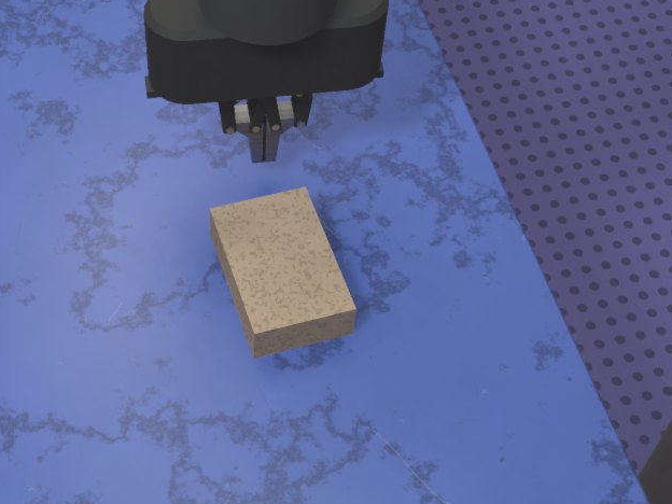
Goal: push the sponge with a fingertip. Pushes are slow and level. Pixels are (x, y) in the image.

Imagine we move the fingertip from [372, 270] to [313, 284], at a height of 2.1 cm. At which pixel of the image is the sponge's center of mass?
[280, 270]

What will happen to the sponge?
It slides, and turns clockwise by about 20° (seen from above).
